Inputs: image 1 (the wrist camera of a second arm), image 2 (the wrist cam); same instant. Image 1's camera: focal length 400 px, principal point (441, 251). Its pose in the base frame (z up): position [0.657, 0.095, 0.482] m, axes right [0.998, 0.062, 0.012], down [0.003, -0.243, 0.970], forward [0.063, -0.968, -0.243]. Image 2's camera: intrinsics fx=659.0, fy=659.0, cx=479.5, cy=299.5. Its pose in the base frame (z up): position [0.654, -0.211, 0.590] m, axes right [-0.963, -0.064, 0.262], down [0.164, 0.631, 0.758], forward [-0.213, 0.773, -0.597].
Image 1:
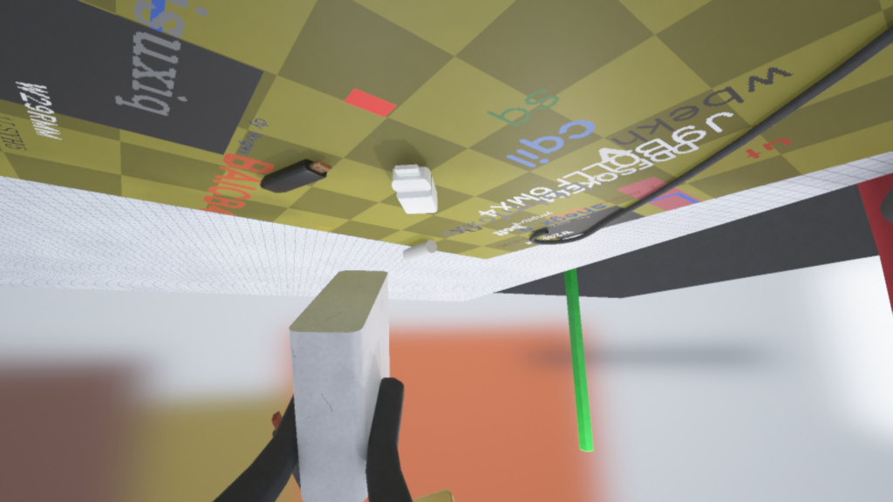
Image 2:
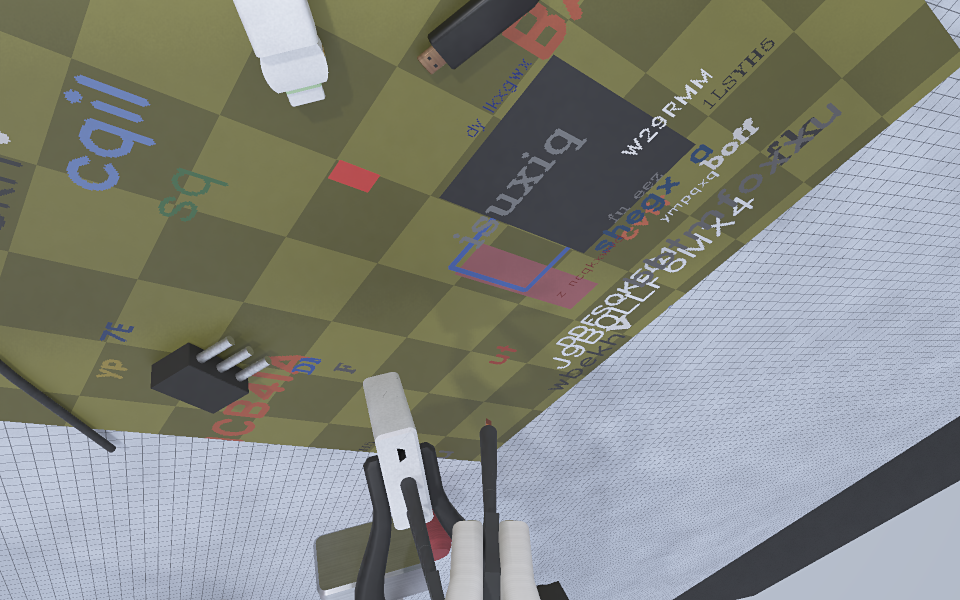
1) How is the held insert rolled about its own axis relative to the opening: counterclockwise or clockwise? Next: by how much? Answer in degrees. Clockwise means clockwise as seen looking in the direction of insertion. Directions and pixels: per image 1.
Clockwise, 12 degrees
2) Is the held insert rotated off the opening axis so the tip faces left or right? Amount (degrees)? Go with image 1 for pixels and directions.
Left, 15 degrees
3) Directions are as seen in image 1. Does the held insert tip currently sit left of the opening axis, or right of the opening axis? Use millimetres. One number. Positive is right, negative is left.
-22.6
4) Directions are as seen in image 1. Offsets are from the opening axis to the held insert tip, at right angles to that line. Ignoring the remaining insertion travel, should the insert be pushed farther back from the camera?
No.
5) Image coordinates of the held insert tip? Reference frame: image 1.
(275, 416)
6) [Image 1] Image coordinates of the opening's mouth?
(360, 411)
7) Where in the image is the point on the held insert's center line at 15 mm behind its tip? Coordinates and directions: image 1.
(292, 455)
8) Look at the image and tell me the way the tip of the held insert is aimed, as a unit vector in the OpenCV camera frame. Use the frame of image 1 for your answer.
[-0.24, -0.92, -0.31]
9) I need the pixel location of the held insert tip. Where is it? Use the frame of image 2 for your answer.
(488, 424)
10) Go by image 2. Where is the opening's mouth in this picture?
(401, 454)
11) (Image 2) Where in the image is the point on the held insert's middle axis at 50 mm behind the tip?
(490, 537)
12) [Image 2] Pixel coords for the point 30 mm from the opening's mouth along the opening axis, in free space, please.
(419, 519)
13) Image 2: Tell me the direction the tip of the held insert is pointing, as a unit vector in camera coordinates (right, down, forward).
[0.00, -0.35, 0.94]
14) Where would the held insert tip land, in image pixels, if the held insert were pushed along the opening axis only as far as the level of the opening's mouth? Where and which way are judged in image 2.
(481, 410)
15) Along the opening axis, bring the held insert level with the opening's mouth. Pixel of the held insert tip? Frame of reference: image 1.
(272, 391)
